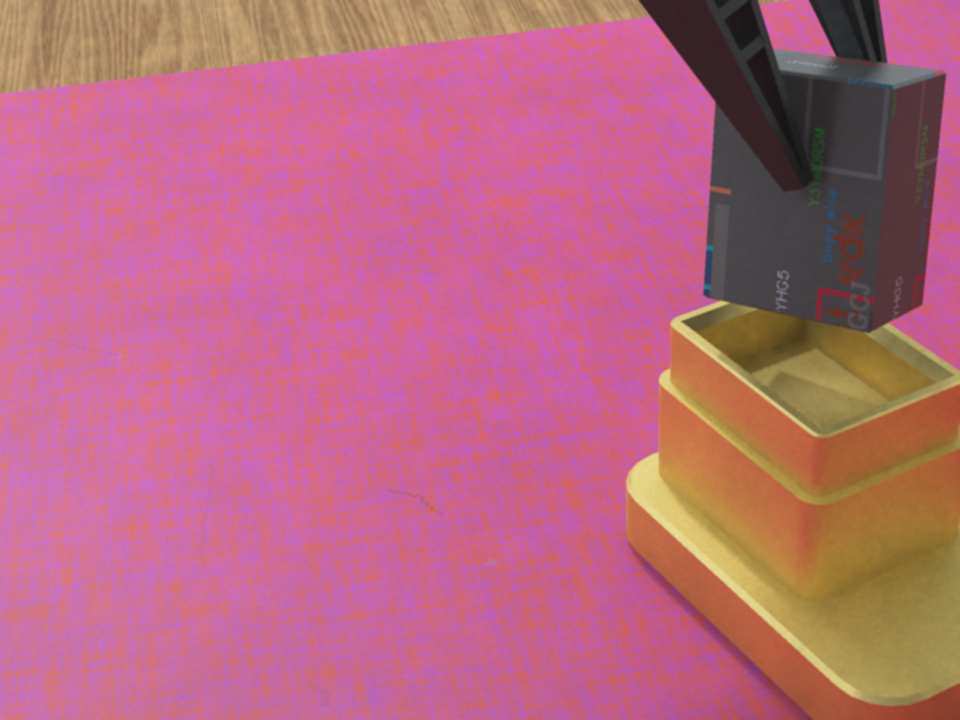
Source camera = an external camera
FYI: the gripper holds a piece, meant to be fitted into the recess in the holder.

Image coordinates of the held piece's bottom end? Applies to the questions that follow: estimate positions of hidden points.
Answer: (812, 302)

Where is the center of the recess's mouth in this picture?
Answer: (813, 347)

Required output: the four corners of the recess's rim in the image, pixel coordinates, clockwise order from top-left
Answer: (695, 322), (805, 282), (938, 373), (823, 419)

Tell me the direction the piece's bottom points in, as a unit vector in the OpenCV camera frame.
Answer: [-0.02, 0.95, 0.32]

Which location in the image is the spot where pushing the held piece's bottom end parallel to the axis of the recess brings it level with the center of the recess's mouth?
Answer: (809, 344)

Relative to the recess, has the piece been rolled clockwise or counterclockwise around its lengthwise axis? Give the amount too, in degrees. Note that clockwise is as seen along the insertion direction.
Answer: counterclockwise, 23°

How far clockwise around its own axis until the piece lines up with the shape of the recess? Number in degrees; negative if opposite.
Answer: 23

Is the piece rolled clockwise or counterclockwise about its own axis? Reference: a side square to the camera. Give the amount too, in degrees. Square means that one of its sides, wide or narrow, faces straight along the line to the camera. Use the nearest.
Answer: clockwise, 26°

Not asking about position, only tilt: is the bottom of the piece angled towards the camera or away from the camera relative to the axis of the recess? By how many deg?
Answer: towards, 15°

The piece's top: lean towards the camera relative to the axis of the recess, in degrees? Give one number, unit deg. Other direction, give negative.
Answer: -15

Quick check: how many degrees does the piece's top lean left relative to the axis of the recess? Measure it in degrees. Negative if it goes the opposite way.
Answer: -1

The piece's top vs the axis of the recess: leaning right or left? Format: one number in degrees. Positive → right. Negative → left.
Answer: 1

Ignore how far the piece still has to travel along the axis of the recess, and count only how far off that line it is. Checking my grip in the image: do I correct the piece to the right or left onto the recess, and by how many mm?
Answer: Right, 0.8 mm

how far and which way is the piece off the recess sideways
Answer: 0.8 mm left

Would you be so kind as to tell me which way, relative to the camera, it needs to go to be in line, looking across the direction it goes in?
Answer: Toward the camera
